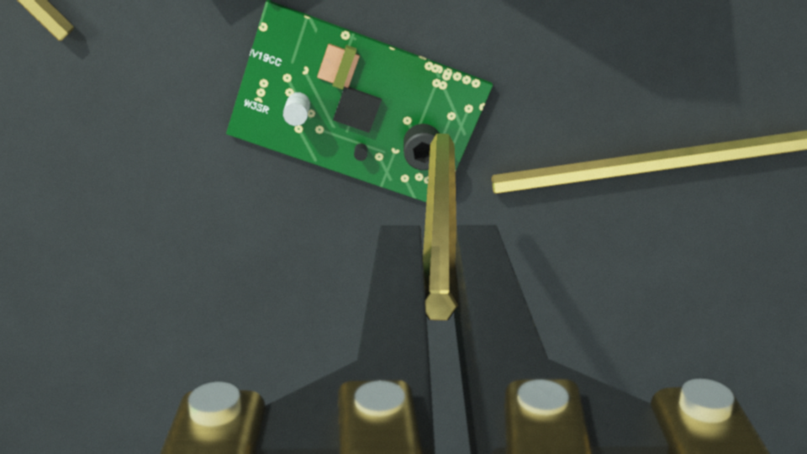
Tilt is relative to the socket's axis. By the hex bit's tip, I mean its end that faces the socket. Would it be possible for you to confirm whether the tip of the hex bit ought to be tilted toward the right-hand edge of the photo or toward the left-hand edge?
It ought to be tilted toward the left-hand edge.

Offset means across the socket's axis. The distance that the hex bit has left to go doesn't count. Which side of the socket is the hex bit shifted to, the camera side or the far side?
The camera side, 7.6 mm.

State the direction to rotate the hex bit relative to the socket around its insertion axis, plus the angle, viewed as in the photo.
clockwise, 21°

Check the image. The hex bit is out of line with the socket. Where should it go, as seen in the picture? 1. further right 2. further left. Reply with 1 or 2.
2

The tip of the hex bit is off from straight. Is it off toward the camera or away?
away

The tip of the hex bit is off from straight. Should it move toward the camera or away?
toward

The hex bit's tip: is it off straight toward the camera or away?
Away, by 5°.
